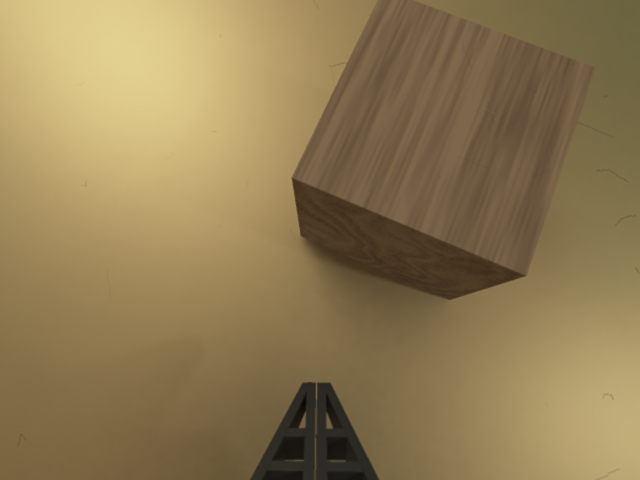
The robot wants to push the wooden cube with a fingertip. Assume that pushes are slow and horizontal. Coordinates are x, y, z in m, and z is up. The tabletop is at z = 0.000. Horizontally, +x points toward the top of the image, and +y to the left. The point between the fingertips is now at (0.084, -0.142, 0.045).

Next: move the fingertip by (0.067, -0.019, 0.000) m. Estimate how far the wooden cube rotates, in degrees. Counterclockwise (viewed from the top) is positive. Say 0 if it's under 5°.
-23

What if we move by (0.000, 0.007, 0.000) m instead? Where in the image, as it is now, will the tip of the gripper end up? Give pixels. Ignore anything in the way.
(285, 390)

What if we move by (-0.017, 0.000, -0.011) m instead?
(316, 458)

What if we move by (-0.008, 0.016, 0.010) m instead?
(238, 435)

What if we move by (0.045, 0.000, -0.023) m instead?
(316, 227)

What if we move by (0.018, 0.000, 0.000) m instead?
(316, 309)
